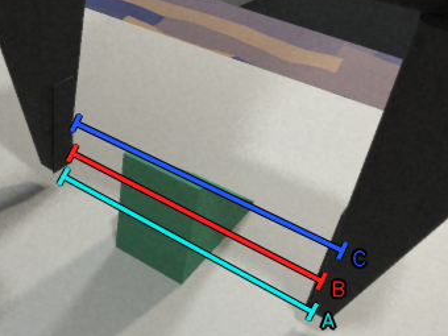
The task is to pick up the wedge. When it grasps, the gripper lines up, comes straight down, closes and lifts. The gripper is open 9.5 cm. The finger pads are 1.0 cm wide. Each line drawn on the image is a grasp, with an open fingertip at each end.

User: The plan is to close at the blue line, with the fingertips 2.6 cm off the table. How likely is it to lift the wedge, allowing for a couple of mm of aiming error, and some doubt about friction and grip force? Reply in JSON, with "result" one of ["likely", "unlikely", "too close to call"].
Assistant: {"result": "likely"}
